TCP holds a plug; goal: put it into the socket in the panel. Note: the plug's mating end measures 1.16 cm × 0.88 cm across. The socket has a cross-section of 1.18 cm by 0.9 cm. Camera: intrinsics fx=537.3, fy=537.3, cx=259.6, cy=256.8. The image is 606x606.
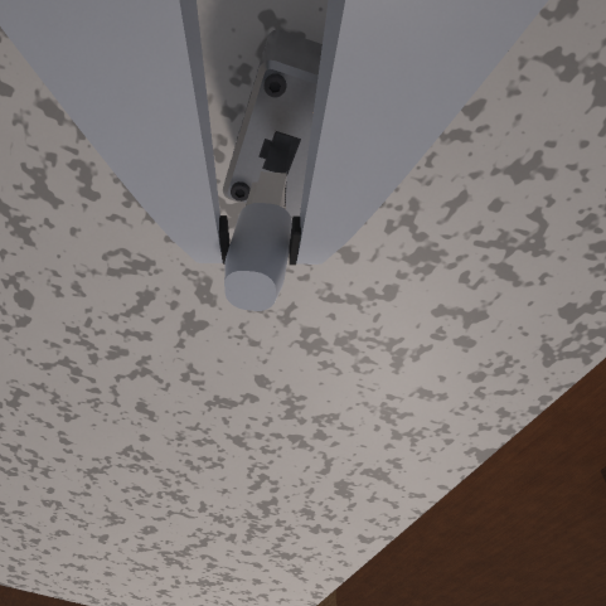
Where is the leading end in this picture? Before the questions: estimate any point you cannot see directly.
(273, 191)
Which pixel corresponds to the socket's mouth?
(281, 154)
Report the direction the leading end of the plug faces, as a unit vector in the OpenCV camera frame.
[0.15, -0.64, 0.76]
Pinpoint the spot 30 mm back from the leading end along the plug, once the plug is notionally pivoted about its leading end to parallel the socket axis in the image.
(264, 261)
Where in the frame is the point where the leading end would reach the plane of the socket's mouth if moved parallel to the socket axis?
(278, 152)
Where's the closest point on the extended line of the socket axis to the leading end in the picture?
(276, 192)
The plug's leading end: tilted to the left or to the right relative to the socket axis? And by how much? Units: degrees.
right, 3°
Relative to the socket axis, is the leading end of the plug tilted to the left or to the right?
right
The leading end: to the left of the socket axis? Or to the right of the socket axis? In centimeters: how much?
left, 0.1 cm
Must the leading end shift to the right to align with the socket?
yes
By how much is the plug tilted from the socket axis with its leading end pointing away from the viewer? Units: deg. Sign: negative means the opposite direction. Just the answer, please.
-3
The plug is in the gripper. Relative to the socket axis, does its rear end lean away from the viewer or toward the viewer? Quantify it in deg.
away, 3°
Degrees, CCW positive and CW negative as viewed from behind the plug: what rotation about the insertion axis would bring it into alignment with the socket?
-17°
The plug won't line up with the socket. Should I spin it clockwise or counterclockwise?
Spin it 17° clockwise.
